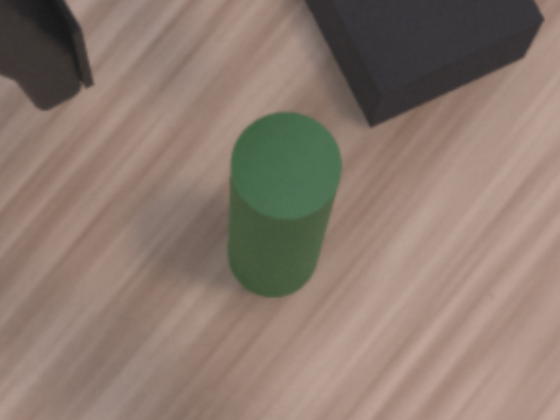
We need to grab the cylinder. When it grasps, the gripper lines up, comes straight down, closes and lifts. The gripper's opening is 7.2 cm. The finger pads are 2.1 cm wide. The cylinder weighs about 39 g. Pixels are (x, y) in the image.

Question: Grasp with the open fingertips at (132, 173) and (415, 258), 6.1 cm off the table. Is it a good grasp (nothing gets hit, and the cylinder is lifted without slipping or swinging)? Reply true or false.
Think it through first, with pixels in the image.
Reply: Way in: clear.
The fingers overlap it by 2.4 cm from their tips.
Width at the pads: 2.5 cm
Once gripped, the pads press on it head-on.
Weight: about 39 g
Center of mass: (278, 214), 0.5 cm horizontally from the middle of where it's gripped
The pads can hold that.
Answer: true
